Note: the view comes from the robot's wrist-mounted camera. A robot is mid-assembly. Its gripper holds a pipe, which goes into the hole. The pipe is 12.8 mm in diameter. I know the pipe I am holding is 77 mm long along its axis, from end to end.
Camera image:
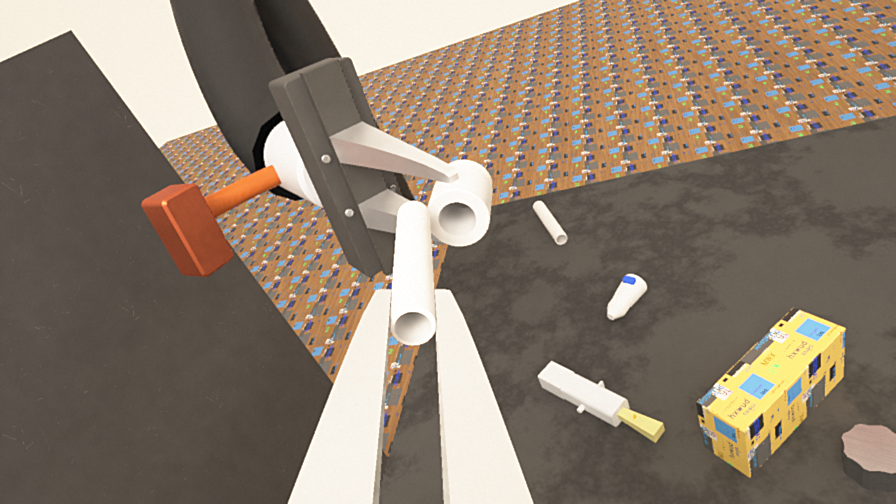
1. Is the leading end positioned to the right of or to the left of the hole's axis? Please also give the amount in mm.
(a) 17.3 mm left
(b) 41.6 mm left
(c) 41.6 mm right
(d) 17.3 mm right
a
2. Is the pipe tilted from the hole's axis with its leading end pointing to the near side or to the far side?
far side
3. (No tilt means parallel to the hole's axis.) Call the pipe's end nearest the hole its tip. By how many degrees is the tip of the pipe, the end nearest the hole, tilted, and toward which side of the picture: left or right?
8° to the left
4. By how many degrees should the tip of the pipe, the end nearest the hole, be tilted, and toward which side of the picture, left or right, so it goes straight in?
8° to the right
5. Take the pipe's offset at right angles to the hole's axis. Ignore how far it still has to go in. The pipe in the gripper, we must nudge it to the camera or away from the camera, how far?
Away from the camera, 0.9 mm.
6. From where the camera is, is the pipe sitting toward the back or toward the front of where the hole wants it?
front
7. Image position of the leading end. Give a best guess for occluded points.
(413, 216)
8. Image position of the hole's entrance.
(457, 219)
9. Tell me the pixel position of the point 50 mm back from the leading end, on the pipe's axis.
(413, 278)
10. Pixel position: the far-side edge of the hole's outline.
(452, 235)
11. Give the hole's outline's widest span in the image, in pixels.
38 px
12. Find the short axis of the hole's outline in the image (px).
33 px
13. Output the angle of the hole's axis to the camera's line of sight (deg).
28 deg
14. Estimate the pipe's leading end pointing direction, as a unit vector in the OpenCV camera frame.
[-0.05, -0.45, 0.89]
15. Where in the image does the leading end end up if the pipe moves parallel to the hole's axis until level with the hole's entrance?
(417, 205)
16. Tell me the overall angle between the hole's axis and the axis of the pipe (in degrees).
10 deg
